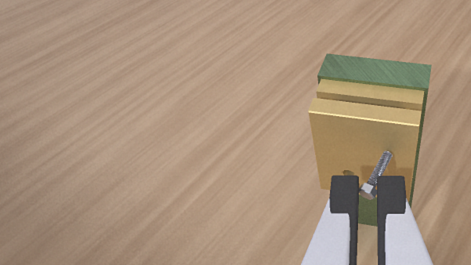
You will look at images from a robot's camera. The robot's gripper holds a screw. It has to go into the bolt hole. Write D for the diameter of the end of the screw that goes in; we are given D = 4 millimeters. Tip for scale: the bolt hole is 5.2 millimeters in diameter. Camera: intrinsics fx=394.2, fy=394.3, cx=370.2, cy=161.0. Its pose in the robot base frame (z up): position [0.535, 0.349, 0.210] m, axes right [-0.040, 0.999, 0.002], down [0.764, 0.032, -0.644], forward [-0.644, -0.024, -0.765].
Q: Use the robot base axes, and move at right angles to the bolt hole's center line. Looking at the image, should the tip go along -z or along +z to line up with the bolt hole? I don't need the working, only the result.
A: -z

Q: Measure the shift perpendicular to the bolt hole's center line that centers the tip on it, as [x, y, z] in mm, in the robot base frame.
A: [-2.4, -17.1, -18.5]

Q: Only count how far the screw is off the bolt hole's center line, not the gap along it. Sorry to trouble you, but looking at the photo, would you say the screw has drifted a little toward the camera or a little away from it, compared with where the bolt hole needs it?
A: toward

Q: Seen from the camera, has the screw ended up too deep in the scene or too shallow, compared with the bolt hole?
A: Too shallow

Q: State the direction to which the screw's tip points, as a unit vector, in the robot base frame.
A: [-0.90, 0.40, 0.16]

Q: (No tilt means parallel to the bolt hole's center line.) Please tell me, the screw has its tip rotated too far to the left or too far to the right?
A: Too far to the right.

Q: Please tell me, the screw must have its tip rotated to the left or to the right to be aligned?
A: To the left.

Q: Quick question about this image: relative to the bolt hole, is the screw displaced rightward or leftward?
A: It's displaced rightward.

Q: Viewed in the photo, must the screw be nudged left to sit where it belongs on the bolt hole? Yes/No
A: Yes

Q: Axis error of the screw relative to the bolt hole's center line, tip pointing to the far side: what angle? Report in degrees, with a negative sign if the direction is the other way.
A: -12.1

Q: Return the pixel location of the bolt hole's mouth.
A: [348, 174]

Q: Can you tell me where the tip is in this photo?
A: [388, 153]

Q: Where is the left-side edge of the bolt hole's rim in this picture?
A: [342, 173]

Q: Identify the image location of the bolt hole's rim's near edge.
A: [348, 171]

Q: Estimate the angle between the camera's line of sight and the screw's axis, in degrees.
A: 61.3°

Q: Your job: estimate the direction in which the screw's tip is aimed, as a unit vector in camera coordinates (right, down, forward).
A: [0.44, -0.78, 0.45]

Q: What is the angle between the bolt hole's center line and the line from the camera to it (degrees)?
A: 53.3°

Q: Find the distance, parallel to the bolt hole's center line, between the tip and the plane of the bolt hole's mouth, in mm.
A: 0.7 mm

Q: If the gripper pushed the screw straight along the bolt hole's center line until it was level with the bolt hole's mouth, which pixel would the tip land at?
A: [388, 152]

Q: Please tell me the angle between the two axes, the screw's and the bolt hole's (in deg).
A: 18.6°
